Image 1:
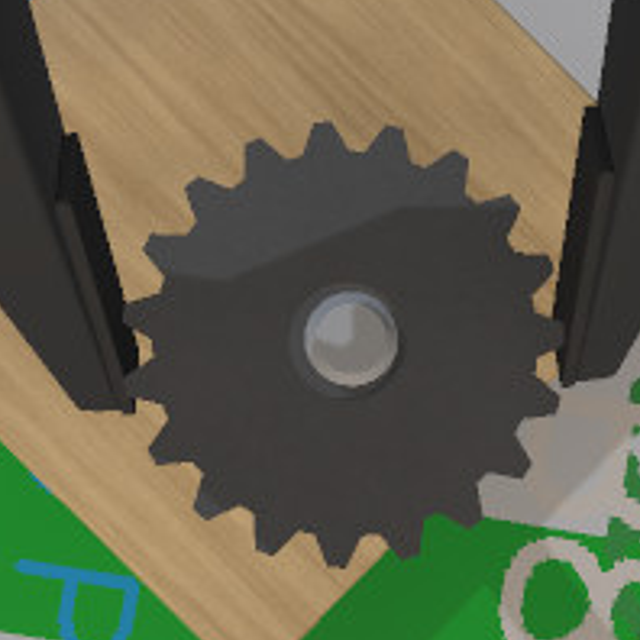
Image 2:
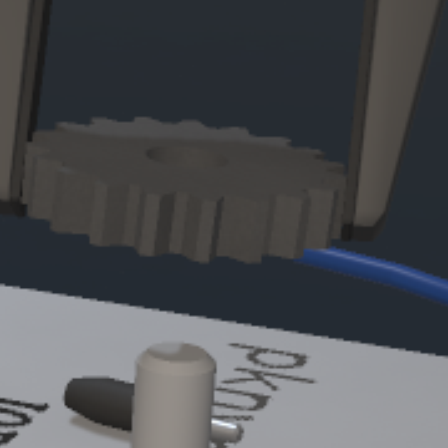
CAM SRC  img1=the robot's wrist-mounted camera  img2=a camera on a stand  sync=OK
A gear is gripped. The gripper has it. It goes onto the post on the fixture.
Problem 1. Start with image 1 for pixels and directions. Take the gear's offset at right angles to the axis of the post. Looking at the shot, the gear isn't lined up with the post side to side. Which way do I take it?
Right

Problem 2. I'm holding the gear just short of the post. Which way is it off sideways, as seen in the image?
Left.

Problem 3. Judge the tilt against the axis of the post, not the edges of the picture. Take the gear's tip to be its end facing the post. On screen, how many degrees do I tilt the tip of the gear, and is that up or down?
2°, up

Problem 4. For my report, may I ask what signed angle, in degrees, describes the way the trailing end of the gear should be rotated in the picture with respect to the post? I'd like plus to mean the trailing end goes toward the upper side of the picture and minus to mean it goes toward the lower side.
-2°

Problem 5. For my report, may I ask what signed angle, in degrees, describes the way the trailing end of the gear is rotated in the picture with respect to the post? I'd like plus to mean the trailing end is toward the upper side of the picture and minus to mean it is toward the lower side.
+2°

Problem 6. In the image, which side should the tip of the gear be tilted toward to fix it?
Right
